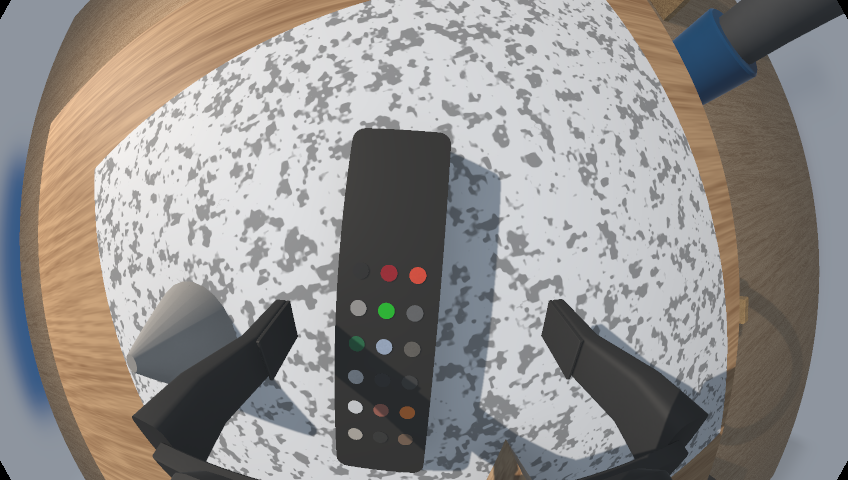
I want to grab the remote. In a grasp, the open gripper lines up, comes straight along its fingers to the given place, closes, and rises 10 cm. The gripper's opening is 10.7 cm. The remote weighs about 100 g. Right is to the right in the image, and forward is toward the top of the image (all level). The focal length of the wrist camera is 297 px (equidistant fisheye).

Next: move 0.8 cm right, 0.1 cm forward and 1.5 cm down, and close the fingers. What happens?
It's held firmly, and lifts cleanly.

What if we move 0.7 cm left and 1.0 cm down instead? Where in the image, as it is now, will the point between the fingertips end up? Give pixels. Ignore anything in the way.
(403, 318)

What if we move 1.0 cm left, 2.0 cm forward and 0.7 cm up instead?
(393, 275)

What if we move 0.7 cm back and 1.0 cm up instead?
(419, 348)

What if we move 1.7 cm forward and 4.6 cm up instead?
(419, 299)
